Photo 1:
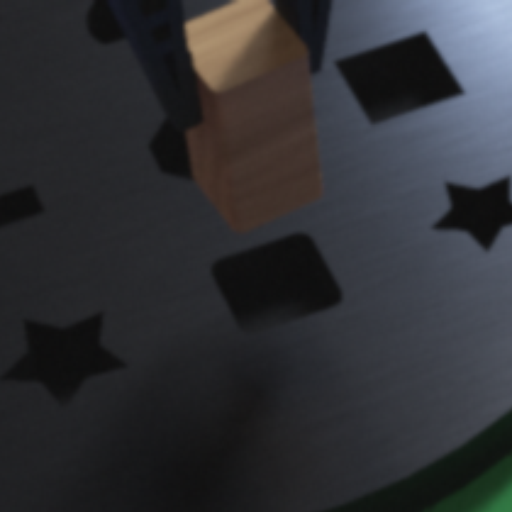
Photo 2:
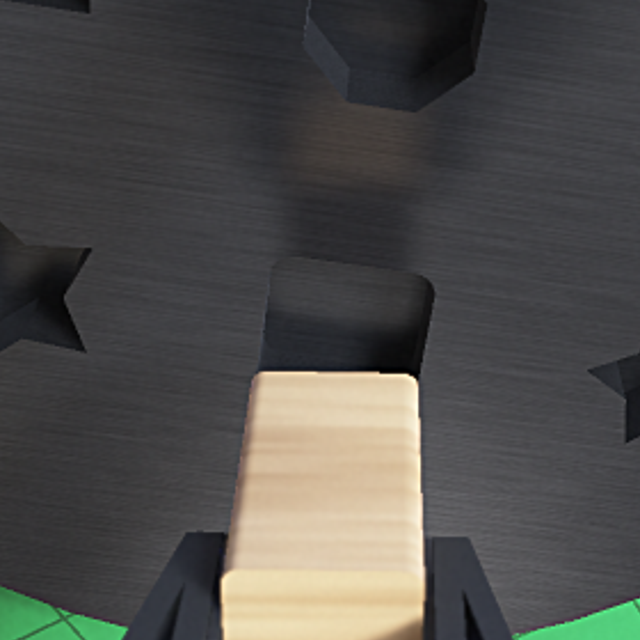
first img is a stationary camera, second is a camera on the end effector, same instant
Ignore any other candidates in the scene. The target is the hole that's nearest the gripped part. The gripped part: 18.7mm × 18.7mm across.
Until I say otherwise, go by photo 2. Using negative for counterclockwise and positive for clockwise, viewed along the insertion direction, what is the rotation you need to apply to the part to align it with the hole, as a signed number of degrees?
+8°
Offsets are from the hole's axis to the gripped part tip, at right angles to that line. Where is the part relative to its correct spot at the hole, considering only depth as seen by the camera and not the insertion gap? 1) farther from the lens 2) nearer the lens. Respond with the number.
2
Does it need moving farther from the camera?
Yes.
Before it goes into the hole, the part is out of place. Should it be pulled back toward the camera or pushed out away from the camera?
Pushed out
